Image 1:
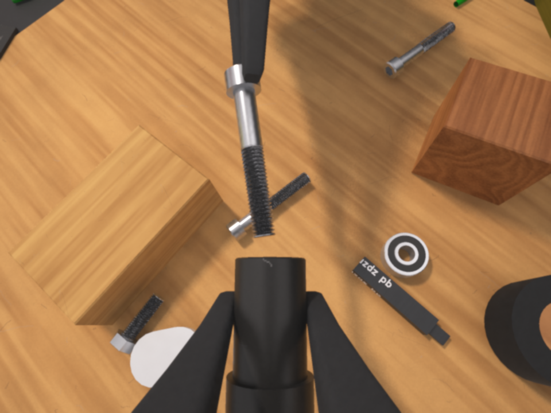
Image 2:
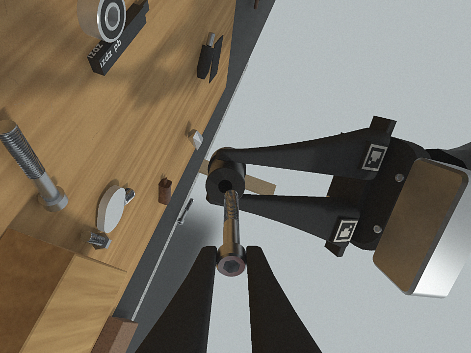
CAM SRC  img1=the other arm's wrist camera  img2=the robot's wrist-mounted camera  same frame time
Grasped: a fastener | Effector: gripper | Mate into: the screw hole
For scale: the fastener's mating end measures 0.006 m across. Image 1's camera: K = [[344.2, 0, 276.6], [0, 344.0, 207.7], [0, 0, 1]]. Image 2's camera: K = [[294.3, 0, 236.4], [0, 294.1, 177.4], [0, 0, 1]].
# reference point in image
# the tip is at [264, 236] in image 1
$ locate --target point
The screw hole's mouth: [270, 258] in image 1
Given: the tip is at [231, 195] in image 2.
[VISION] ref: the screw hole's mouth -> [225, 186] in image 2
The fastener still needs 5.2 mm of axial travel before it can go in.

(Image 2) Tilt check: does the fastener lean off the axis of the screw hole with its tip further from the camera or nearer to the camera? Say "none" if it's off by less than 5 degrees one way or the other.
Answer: nearer
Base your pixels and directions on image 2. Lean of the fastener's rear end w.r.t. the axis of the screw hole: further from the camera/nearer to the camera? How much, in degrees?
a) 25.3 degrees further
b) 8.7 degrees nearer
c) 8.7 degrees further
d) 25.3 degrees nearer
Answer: c
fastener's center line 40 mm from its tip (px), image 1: [243, 86]
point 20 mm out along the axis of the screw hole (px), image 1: [270, 182]
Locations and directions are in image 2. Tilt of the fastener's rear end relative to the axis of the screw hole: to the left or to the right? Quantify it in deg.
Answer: right, 1.6 degrees
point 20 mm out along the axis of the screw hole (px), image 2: [223, 203]
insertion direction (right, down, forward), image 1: [0.00, 0.98, -0.18]
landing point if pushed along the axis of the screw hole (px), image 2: [231, 191]
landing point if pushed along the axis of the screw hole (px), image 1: [264, 257]
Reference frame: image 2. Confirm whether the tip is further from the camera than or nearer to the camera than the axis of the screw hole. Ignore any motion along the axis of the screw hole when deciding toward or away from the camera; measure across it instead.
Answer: further
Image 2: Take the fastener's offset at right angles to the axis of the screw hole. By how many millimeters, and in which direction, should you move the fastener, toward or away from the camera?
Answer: 2.0 mm toward the camera
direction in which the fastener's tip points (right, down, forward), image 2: [-0.02, -0.43, 0.90]
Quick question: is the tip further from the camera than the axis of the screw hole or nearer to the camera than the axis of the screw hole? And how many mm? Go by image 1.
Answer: nearer, 3.2 mm
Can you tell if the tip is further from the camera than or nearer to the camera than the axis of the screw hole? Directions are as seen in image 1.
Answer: nearer
